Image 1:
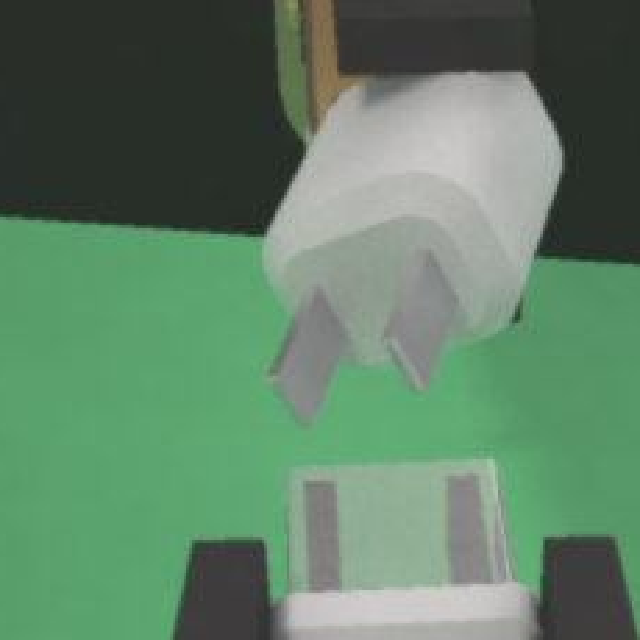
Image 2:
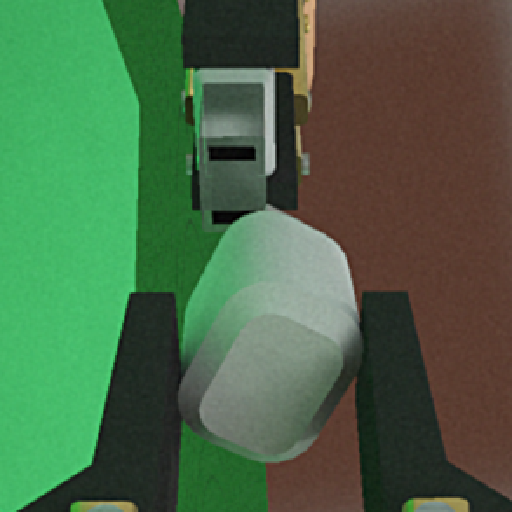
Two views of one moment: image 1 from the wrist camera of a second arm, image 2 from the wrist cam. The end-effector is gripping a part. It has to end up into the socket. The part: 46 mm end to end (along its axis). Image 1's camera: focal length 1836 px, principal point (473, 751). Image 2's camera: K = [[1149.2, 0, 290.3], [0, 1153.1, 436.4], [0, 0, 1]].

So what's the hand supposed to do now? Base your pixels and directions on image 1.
Swing the part's rear end 17° left, pivoting on its leading end. Twist it 28° counterclockwise, as seen from its rear end. Shift the part 3 mm right and 5 mm to the far side. Then guide it straight in.
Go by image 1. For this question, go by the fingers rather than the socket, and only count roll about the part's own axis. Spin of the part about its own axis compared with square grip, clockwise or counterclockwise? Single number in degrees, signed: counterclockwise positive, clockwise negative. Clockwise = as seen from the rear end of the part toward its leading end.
-28
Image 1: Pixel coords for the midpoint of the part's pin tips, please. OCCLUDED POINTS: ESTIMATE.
(344, 386)
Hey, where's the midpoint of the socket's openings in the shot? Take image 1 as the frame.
(391, 511)
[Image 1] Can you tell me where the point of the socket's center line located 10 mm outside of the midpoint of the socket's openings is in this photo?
(385, 443)
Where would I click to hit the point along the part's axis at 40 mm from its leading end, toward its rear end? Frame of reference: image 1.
(436, 162)
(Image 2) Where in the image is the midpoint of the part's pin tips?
(263, 250)
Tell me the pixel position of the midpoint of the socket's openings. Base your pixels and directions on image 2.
(233, 186)
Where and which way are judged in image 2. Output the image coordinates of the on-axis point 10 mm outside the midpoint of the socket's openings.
(232, 223)
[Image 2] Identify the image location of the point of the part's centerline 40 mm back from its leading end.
(269, 365)
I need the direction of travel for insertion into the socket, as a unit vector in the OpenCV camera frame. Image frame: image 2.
[-0.02, -0.74, 0.67]
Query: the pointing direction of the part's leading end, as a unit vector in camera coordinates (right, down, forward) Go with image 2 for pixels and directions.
[-0.04, -0.51, 0.86]
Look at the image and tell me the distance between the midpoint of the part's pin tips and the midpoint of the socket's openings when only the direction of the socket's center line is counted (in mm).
12 mm
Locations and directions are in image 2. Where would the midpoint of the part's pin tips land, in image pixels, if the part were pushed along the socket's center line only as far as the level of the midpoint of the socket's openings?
(263, 204)
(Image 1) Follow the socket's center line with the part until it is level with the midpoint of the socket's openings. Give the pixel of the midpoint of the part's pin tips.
(350, 469)
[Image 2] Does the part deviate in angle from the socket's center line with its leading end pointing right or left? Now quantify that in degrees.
Left, 1°
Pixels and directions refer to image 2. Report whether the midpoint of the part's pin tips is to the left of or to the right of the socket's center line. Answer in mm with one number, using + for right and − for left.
5
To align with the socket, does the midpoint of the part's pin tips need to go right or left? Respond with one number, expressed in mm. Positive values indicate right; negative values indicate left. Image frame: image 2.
-5
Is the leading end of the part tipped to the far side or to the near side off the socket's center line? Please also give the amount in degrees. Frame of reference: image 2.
Far side, 17°
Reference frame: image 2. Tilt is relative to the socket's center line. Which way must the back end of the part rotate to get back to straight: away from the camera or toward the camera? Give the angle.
Away from the camera, 17°
